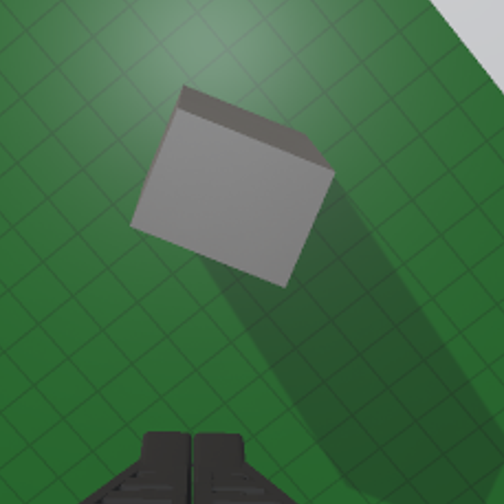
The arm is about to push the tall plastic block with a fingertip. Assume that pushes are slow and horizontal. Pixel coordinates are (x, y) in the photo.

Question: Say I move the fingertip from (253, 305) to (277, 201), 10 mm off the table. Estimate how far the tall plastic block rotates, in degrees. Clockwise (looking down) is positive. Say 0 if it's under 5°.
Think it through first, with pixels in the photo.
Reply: In the photo, it goes mostly up.
The center of mass is at (228, 174). Projected to the push's height, it's at (226, 160).
The push's line passes right of the center of mass.
Pushing up, right of the center of mass, turns it counterclockwise.
Answer: -21
